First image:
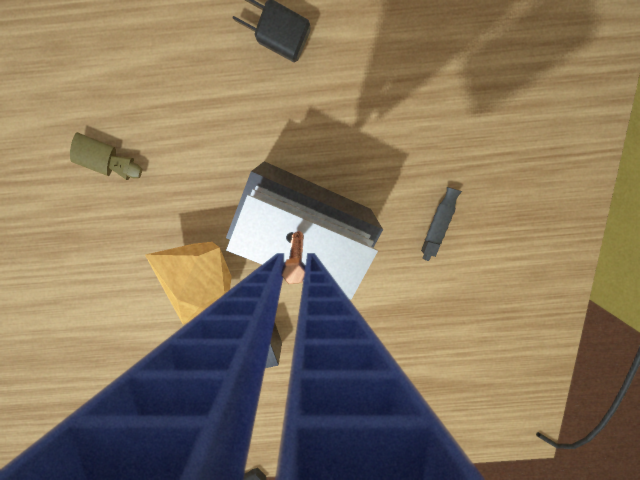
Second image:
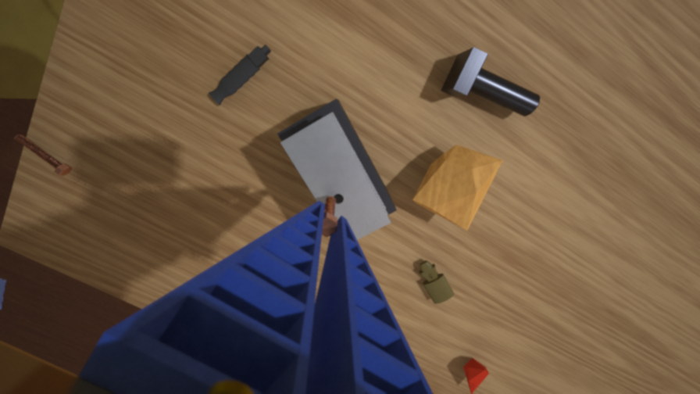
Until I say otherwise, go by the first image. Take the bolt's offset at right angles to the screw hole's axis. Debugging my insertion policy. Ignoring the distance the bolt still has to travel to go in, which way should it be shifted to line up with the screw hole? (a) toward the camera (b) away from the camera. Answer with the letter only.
b
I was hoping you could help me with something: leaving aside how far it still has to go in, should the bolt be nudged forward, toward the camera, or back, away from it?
back
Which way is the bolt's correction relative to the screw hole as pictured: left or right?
Left
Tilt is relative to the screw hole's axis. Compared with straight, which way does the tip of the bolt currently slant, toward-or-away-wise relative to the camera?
Toward the camera
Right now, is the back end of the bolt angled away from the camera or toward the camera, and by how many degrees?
Away from the camera, 2 degrees
